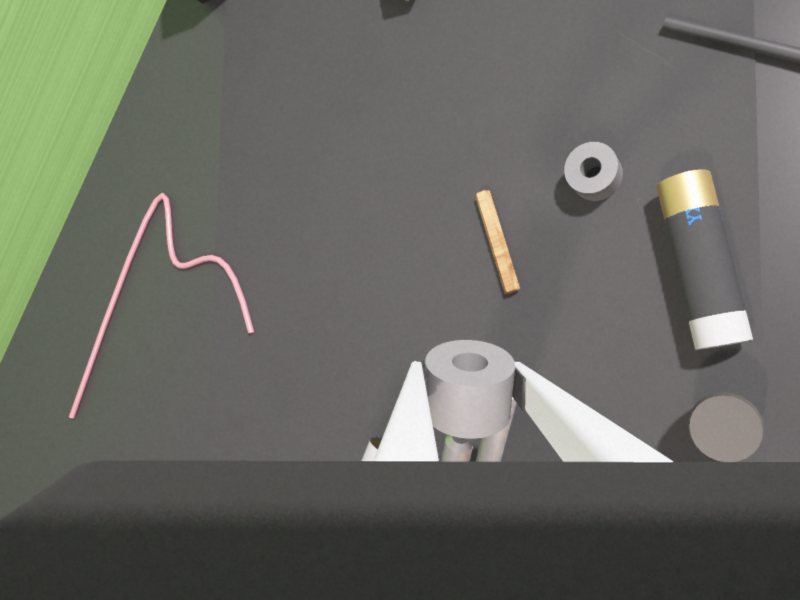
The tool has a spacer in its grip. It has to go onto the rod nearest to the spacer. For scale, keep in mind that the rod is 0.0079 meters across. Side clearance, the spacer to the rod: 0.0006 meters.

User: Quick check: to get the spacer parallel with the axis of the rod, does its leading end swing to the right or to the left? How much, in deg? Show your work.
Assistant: Leading end at (467, 412)
10 mm back along its center line: (468, 380)
If it were straight, that would be at (473, 385)
The difference has a component of 5.0 px to the left
At about 3.95 px/mm, that's 5.0 / 3.95 = 1.3 mm
Its rear end leans asin(1.3 / 10) = 7° that way, so its leading end points to the right
So: 7° left
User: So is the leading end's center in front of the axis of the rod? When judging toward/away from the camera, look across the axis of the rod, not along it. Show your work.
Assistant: Leading end at (467, 412), rod at (460, 437)
Gap along the axis ≈ 12.8 mm
Pushed straight on, it lands at (460, 445)
Its miss has a component of 7.5 px toward the viewer
Scale that way ≈ 2.71 px/mm
Offset = 7.5 / 2.71 = 2.8 mm
So: Yes
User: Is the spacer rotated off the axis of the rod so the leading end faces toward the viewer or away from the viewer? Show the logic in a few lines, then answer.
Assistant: If it were straight, the spacer would be seen about 45° from end-on
It's seen about 55° from end-on
Its rear end leans 55 - 45 = 10° away from the viewer, so its leading end points toward the viewer
So: Toward
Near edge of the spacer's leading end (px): (460, 438)
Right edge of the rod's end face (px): (468, 439)
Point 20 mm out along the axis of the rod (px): (471, 385)
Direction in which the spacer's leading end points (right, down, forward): [0.00, 0.90, 0.44]
